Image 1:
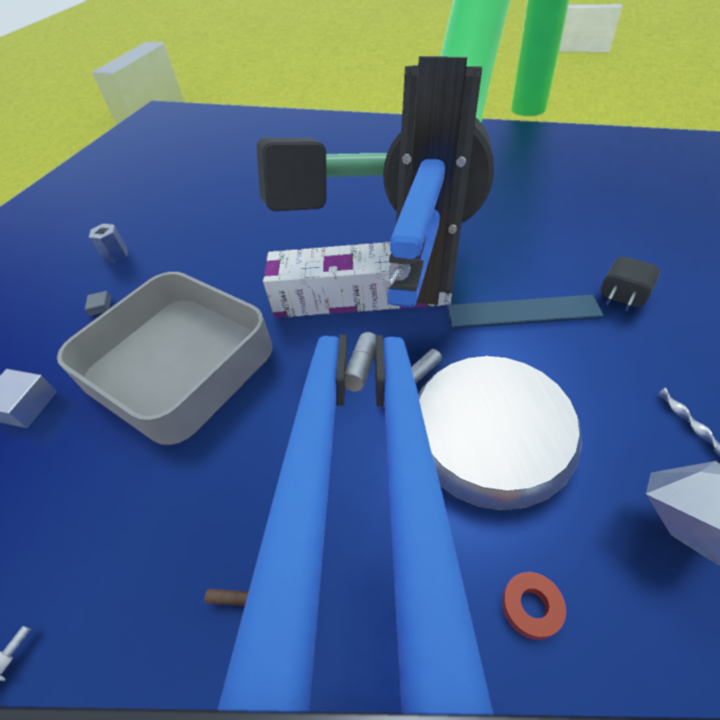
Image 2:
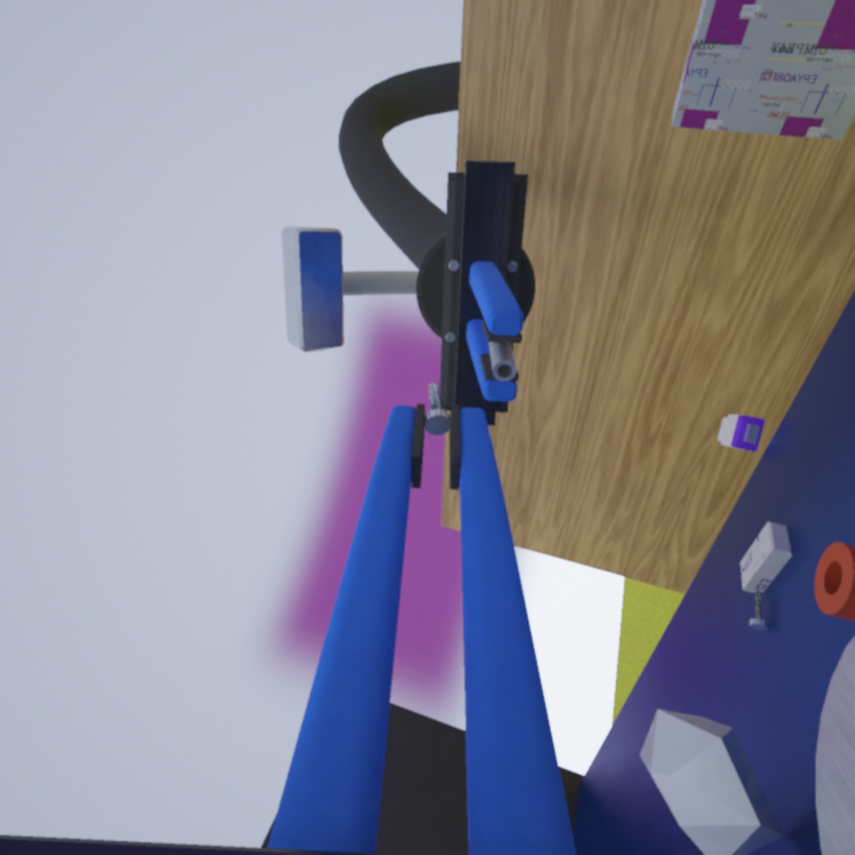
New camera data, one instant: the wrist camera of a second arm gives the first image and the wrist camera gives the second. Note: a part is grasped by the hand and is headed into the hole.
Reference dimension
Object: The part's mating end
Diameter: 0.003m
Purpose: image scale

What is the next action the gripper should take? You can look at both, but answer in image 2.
Tilt the part's back end 5° to the left and 7° toward the viewer, pivoting on its leading end. Shift the part 20.8 mm to the right and 2.3 mm toward the viewer. Then guide it straight in.
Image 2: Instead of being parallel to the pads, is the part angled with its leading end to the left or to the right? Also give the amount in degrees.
5° left
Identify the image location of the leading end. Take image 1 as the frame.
(386, 283)
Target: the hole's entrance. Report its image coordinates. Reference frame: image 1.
(368, 341)
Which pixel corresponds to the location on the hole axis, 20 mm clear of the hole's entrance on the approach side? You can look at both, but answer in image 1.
(379, 314)
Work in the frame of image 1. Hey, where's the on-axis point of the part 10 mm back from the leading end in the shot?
(394, 274)
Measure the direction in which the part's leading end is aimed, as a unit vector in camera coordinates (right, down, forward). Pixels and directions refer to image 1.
[-0.32, 0.44, -0.84]
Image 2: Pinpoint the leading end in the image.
(433, 386)
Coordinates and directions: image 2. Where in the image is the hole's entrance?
(504, 370)
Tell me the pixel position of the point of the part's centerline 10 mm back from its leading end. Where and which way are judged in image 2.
(435, 407)
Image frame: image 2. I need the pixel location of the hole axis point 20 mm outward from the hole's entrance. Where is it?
(511, 406)
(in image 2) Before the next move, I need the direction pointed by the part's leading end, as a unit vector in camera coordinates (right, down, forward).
[-0.06, -0.64, 0.77]
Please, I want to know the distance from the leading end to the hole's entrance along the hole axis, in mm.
2.3
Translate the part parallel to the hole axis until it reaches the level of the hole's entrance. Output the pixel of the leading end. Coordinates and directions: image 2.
(433, 382)
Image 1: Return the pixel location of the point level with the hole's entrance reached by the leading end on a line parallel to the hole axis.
(385, 286)
